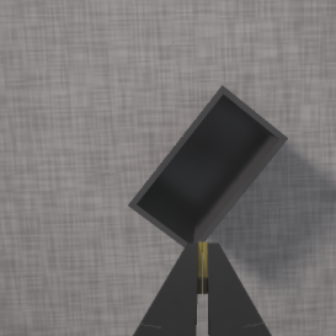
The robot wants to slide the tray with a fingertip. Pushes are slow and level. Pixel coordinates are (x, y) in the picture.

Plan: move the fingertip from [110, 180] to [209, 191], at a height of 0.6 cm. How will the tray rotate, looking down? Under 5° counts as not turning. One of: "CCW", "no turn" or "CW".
CCW

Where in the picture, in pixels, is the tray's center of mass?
[207, 164]

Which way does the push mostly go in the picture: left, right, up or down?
right
